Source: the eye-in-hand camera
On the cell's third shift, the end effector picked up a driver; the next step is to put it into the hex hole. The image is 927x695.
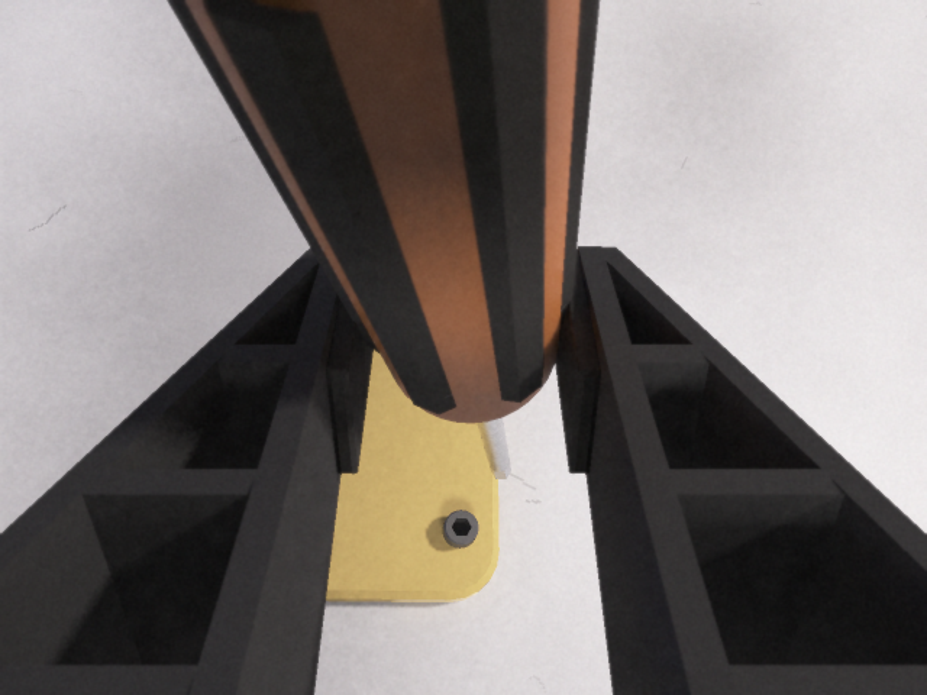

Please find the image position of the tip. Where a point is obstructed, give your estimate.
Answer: (501, 470)
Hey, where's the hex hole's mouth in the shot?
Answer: (461, 526)
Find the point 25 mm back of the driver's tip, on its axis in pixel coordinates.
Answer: (495, 444)
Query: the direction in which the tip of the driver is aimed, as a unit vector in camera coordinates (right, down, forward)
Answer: [0.08, 0.30, 0.95]
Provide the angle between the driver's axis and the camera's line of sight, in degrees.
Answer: 10.4°
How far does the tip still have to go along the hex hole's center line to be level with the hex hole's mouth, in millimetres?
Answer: Unclear when looking along the axis: probably 30 to 53 mm. A look from the side would help.
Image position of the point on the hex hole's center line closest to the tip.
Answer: (478, 490)
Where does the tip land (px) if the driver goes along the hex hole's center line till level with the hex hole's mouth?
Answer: (480, 509)
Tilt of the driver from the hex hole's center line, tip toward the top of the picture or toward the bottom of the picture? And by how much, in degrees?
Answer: Up, 4.2°
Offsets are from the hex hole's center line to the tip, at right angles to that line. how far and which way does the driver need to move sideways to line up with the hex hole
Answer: 4 mm left
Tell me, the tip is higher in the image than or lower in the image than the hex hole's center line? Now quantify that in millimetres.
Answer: Higher, 4 mm
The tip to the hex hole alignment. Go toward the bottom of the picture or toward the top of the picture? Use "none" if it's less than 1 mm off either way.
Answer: Down
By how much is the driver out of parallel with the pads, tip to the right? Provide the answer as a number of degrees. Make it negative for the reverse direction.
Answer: 4.5
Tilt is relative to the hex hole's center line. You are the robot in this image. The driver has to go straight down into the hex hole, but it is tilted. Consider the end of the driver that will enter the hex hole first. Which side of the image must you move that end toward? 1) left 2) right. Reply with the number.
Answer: 1
